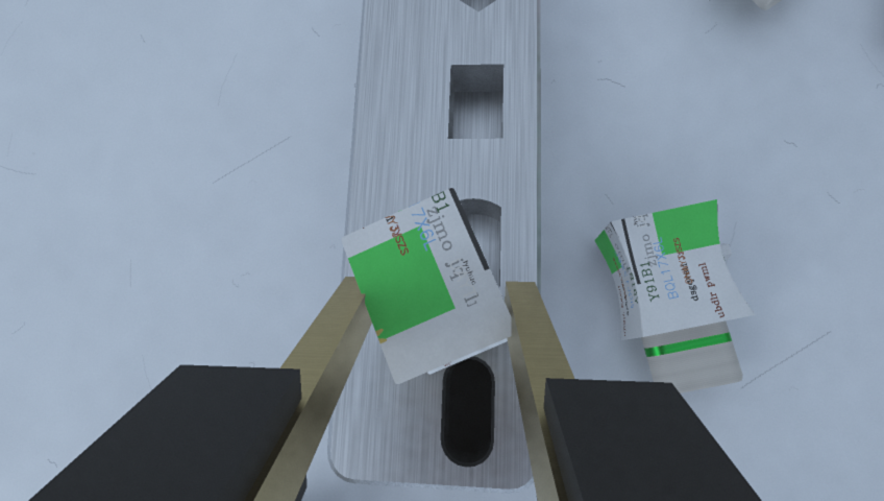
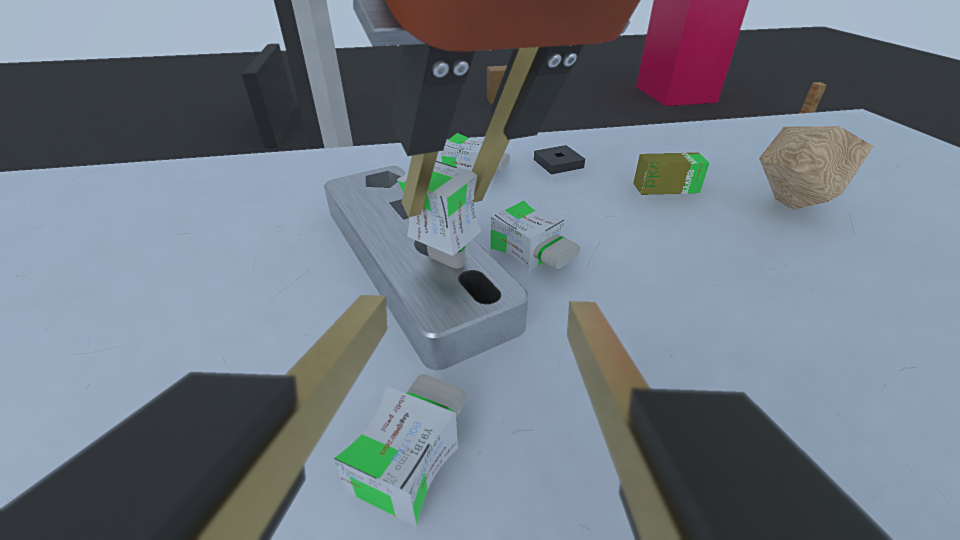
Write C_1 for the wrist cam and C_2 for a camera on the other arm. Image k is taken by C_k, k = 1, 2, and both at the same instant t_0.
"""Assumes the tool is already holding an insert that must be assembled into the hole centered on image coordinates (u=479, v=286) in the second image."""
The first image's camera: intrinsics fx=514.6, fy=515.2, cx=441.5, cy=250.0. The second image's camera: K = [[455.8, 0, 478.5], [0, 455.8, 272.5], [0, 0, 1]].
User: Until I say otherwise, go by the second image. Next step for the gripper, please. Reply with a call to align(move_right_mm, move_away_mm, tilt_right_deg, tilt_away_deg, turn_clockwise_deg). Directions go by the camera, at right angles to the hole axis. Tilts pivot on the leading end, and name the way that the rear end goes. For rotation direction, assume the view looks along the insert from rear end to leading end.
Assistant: align(19.1, -28.2, 2, 3, 25)
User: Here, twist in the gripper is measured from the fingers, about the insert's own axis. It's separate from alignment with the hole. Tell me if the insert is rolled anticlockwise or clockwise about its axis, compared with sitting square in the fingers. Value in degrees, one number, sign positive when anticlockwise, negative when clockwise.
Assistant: 25
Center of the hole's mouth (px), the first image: x=467, y=410
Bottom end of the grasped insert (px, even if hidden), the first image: x=458, y=303
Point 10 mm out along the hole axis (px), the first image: x=466, y=413
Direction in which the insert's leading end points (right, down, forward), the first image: [0.16, 0.18, 0.97]
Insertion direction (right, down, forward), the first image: [0.09, 0.21, 0.97]
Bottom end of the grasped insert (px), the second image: x=447, y=258
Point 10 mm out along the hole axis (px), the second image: x=479, y=273
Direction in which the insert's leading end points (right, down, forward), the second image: [0.04, 0.75, 0.66]
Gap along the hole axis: 1 mm
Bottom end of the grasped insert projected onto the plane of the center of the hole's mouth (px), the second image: x=447, y=259
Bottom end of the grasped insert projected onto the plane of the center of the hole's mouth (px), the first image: x=458, y=303
